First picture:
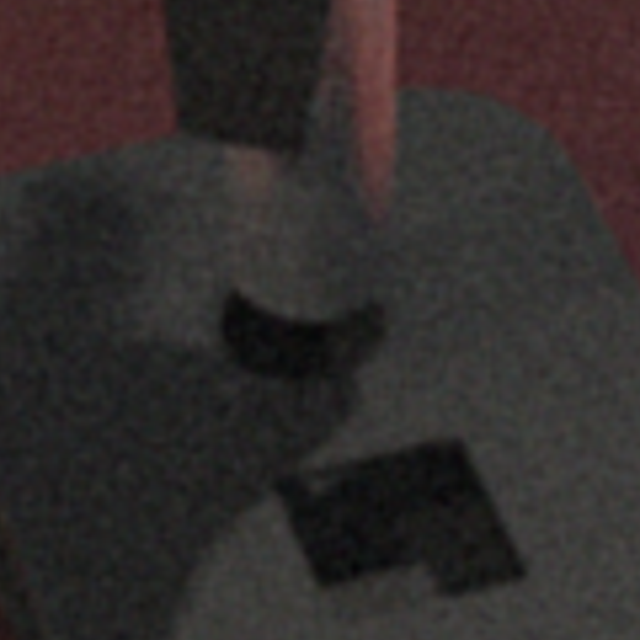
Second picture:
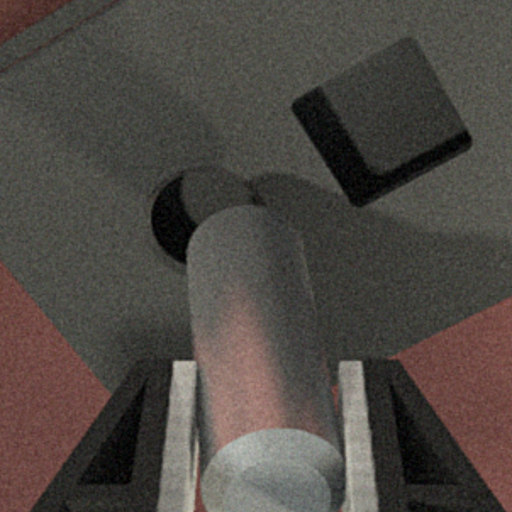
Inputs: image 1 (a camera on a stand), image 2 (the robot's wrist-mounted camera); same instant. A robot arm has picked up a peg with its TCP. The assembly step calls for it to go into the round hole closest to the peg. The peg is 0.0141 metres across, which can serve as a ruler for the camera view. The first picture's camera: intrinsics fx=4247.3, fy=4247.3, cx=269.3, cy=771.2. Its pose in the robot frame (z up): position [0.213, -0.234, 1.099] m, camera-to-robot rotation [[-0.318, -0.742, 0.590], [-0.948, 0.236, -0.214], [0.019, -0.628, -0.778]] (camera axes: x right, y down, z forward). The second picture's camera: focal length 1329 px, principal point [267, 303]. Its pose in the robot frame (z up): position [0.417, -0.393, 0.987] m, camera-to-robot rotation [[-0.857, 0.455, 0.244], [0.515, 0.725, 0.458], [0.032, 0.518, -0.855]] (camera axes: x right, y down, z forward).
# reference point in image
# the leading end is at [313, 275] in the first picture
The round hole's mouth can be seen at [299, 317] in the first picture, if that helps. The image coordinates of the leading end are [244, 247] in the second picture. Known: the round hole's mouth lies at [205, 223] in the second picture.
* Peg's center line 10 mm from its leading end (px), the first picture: [310, 192]
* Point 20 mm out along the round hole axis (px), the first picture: [305, 148]
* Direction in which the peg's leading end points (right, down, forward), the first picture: [0.03, 0.59, 0.80]
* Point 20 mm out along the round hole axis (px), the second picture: [204, 303]
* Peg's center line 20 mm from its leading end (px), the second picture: [256, 341]
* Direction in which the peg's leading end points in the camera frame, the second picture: [-0.08, -0.55, 0.83]
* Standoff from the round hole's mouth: 10.2 mm
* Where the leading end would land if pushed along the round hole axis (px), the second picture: [242, 209]
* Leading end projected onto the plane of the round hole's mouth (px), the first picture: [309, 359]
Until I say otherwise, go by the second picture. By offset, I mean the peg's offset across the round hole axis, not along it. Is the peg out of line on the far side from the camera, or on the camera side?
On the camera side, 2.0 mm.
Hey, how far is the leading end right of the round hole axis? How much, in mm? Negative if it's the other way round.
4.8
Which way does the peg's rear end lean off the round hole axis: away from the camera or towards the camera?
Away
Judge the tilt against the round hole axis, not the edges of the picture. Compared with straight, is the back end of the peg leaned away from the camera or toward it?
Away from the camera
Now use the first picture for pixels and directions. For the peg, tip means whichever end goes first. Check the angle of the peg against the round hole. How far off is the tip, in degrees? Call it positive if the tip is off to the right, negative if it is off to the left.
+3°
